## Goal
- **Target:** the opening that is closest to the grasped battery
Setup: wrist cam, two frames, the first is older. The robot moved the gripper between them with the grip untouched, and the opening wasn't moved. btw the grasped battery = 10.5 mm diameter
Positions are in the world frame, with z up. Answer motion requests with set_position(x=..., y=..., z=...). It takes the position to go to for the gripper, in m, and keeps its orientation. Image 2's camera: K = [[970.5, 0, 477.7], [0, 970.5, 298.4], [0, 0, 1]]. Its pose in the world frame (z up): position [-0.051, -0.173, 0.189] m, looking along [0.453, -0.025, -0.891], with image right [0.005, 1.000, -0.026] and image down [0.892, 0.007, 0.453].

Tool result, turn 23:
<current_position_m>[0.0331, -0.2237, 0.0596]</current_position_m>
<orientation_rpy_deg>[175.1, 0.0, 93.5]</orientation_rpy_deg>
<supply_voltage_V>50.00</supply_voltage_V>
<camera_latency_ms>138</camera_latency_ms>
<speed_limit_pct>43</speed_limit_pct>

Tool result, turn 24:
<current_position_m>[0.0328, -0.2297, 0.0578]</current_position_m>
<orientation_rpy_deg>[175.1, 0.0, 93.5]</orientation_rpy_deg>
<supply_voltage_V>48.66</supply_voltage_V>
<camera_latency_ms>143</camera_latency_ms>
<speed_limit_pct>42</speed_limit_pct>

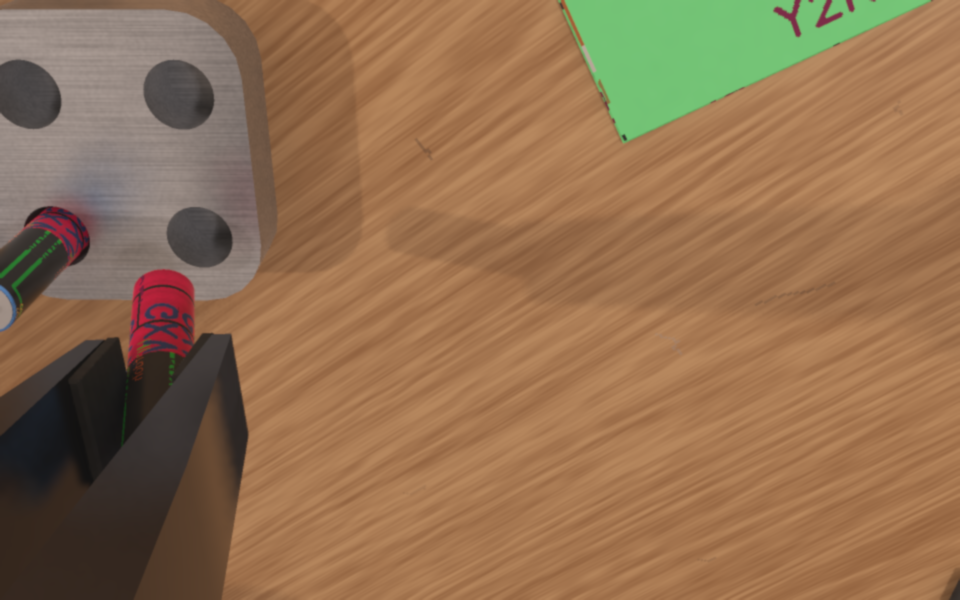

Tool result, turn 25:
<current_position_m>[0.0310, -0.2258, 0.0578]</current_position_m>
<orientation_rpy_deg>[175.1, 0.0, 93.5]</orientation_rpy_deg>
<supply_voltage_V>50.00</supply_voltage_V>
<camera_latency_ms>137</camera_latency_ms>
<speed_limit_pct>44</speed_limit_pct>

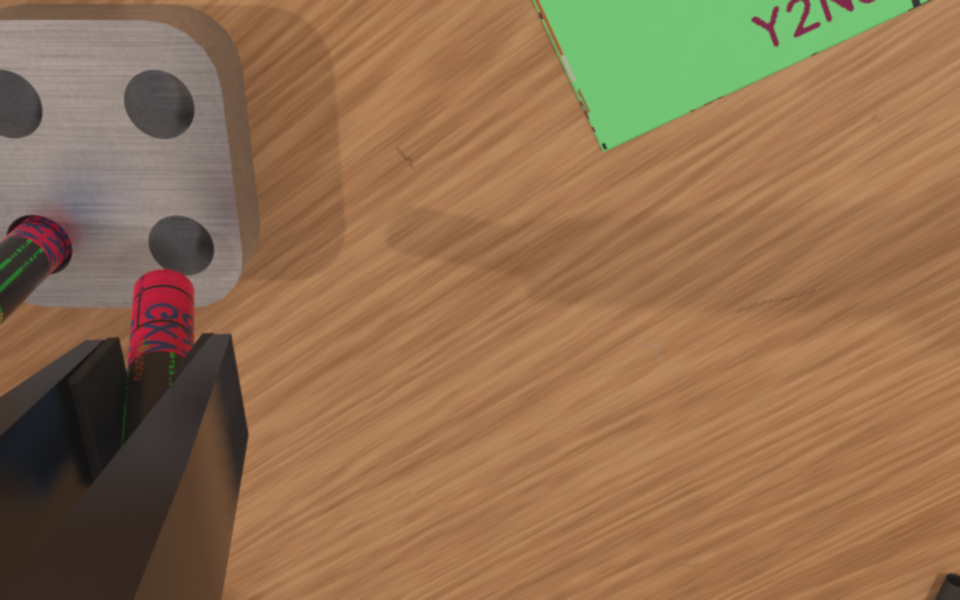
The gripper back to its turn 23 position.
set_position(x=0.0331, y=-0.2237, z=0.0596)
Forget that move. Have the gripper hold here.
set_position(x=0.0310, y=-0.2258, z=0.0578)
